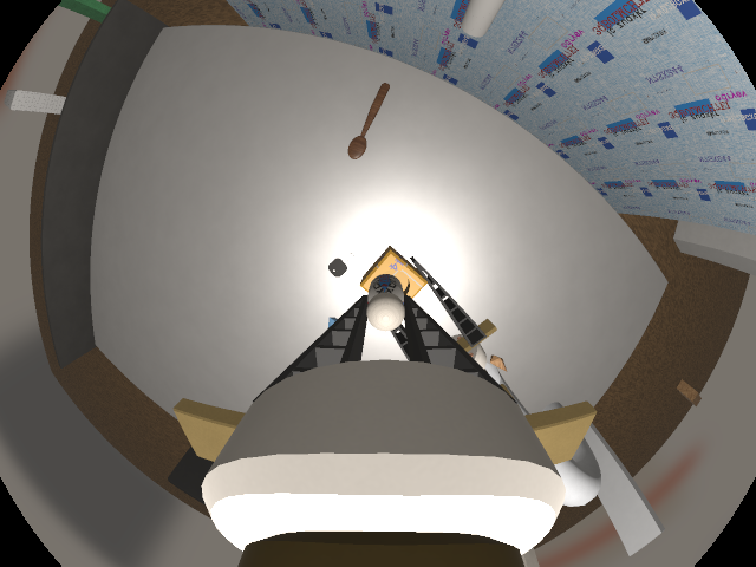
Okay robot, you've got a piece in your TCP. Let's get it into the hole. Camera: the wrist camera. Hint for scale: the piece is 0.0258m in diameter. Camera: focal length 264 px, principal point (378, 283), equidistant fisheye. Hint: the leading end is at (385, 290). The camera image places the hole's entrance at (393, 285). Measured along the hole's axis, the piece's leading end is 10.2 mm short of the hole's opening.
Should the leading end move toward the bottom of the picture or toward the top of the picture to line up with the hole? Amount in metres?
Up, 0.0011 m
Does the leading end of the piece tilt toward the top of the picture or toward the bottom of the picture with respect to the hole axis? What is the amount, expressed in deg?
0°
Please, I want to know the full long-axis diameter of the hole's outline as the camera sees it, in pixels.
32 px
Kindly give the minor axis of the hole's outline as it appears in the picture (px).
31 px
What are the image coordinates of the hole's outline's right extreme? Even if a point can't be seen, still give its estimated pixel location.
(409, 285)
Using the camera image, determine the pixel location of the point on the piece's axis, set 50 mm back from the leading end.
(385, 312)
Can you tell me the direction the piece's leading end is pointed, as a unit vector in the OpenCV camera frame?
[0.03, -0.24, 0.97]
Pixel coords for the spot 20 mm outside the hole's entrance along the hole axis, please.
(394, 292)
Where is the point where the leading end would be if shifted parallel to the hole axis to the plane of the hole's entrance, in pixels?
(385, 286)
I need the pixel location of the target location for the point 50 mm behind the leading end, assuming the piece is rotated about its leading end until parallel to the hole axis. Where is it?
(385, 312)
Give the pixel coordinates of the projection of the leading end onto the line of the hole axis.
(393, 288)
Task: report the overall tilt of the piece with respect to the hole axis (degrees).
0°
